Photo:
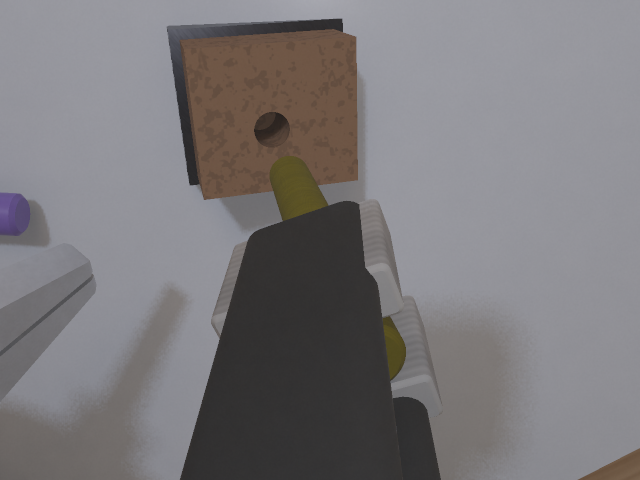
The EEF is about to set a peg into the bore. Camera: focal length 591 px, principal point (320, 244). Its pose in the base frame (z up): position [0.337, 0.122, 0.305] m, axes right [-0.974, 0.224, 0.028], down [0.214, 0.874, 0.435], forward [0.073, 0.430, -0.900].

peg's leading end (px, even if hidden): (288, 174)
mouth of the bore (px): (272, 129)
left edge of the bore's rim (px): (254, 131)
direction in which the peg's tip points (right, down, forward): [-0.17, -0.39, 0.91]
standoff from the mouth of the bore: 22.0 mm
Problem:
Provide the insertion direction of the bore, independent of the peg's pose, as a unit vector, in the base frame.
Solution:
[0.23, -0.04, -0.97]
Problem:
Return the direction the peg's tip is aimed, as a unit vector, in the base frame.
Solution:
[0.15, 0.01, -0.99]
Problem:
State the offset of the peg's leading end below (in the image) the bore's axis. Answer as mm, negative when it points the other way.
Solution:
+3.2
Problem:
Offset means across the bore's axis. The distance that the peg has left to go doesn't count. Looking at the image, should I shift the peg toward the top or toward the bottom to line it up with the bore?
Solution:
Shift it toward the top of the image.
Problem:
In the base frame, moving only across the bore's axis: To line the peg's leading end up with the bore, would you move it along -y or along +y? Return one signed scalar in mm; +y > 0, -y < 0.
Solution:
-2.9
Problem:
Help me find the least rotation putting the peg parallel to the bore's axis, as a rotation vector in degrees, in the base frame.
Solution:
[-3, -5, -1]
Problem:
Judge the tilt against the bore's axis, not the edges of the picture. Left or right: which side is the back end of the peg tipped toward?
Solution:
Left
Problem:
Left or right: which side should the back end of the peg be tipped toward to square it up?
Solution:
Right
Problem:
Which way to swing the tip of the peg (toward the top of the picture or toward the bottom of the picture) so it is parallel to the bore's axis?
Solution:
up
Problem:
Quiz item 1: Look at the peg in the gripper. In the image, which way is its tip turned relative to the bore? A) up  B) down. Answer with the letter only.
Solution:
B
